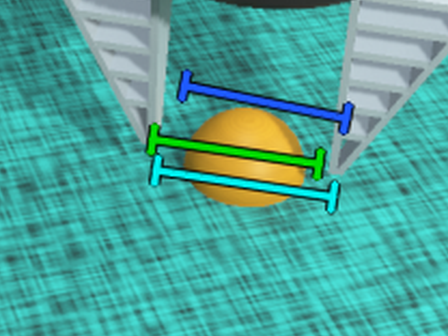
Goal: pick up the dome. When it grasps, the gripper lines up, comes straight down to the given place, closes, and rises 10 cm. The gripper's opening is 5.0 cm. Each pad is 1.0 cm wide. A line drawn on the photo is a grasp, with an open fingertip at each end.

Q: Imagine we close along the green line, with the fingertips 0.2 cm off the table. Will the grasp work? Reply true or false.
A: true
